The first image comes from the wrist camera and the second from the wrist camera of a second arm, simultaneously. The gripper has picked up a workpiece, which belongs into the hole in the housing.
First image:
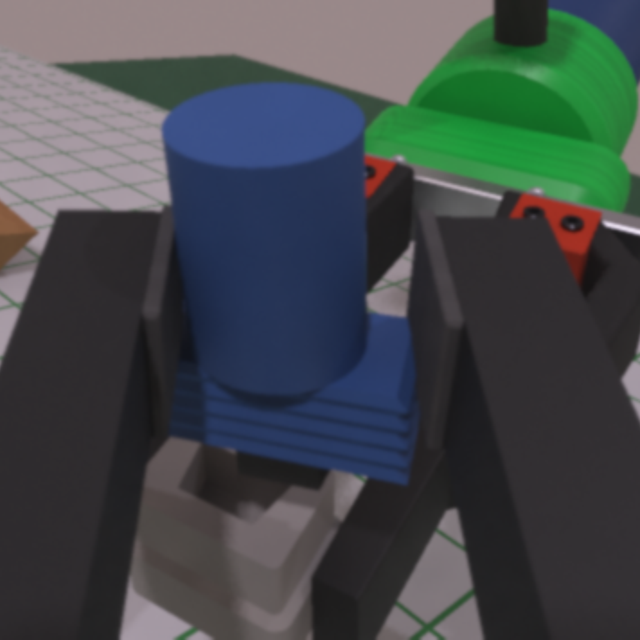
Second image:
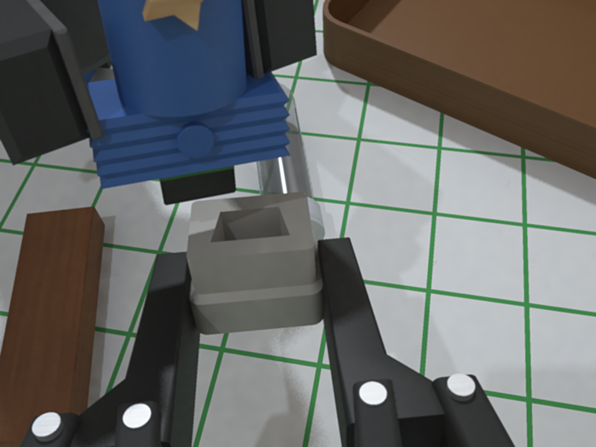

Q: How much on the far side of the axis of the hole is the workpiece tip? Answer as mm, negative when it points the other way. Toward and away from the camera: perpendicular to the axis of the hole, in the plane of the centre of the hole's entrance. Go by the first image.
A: -5.4
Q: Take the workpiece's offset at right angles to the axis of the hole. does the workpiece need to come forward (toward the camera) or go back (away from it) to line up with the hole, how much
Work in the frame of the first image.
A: back, 5.4 mm
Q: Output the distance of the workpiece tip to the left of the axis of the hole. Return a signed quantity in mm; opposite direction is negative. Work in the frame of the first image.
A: -8.2
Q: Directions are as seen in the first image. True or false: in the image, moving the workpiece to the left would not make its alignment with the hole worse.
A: True
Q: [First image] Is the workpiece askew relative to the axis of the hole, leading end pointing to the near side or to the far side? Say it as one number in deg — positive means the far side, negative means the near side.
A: -1
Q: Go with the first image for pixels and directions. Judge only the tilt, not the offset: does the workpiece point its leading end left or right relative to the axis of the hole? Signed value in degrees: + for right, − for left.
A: +2
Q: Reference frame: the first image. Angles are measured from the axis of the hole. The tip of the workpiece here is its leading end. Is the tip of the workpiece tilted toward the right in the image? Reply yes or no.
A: yes
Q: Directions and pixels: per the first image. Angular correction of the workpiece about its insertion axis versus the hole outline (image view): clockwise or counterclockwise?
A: clockwise
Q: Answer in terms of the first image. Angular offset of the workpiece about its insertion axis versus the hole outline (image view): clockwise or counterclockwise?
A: counterclockwise
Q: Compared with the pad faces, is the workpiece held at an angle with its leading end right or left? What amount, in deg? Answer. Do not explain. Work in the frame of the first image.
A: right, 4°
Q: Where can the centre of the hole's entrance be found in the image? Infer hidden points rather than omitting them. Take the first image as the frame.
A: [231, 482]
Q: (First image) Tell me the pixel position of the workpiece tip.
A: [286, 461]
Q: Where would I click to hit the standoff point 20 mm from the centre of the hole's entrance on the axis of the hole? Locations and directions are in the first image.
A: [225, 386]
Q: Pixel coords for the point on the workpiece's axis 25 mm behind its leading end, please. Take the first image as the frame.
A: [276, 322]
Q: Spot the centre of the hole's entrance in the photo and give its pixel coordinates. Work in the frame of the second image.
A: [249, 223]
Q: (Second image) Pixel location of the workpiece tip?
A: [197, 187]
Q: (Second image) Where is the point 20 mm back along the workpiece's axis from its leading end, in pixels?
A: [185, 101]
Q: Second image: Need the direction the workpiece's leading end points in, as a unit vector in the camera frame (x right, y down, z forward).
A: [0.00, 0.77, 0.64]
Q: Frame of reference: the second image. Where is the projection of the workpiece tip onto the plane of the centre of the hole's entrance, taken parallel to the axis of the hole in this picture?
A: [205, 226]
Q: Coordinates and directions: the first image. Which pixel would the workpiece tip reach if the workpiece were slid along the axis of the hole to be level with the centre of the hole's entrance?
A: [287, 511]
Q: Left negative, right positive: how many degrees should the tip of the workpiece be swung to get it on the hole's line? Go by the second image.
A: 3°
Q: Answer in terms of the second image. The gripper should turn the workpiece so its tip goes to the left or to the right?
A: So the tip goes to the right.
